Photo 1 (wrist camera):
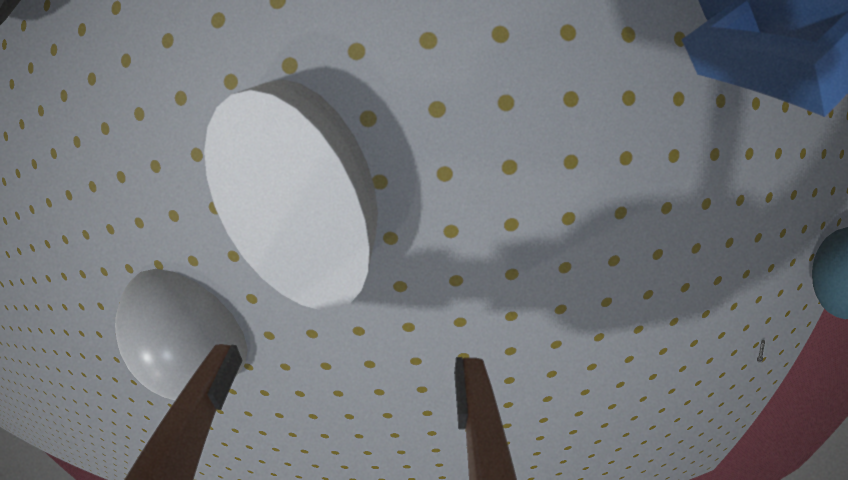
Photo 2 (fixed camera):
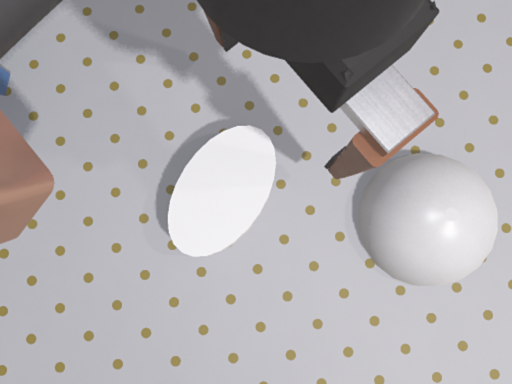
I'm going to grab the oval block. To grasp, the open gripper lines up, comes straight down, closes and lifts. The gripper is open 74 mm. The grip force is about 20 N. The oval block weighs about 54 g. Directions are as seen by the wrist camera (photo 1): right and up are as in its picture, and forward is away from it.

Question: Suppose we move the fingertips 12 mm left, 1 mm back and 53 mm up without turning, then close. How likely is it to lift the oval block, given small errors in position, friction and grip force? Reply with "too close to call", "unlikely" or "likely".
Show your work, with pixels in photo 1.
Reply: Open fingertips: (204, 200) and (416, 199)
Their height above the table: 9 mm
Way in: clear.
The fingers overlap it by 15 mm from their tips.
Width at the pads: 45 mm
Once gripped, the pads press on it about 10° from head-on.
Weight: about 54 g
Center of mass: (297, 196), 3 mm horizontally from the middle of where it's gripped
The pads can hold that.
Answer: likely
